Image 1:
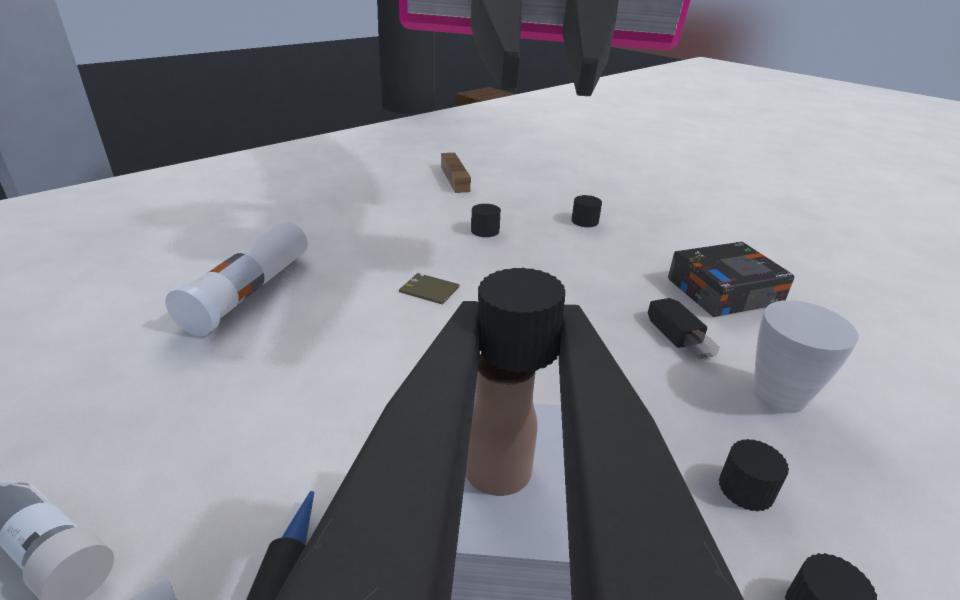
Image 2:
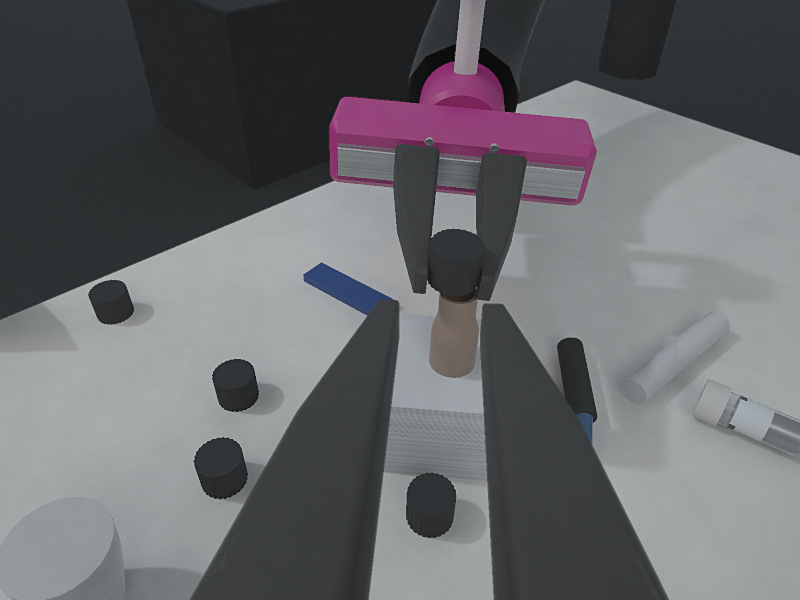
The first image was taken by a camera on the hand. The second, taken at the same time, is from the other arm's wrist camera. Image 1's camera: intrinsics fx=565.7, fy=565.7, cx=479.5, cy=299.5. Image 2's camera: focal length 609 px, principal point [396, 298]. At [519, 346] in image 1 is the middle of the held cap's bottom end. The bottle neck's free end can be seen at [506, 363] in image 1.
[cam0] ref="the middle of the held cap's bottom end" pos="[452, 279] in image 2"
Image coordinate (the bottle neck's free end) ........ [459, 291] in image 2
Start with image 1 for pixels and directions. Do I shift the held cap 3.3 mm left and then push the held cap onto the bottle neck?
No. Tilt the held cap's back end 3 degrees right, pivoting on its leading end. Then make that move, and push it straight on.

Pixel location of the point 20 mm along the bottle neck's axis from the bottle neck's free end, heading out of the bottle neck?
[510, 304]

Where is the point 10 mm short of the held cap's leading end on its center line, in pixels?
[520, 316]

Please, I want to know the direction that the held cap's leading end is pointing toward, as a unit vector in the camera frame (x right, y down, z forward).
[0.01, 0.85, 0.53]

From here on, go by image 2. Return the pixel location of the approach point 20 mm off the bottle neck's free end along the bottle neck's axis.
[462, 254]

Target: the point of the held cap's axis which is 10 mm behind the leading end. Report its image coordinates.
[455, 260]

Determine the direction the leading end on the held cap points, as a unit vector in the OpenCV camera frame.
[-0.06, 0.75, 0.66]

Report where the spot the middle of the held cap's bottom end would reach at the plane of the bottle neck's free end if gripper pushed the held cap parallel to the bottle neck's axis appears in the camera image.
[451, 290]

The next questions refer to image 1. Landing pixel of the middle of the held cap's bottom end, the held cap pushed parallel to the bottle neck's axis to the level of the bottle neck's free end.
[517, 364]
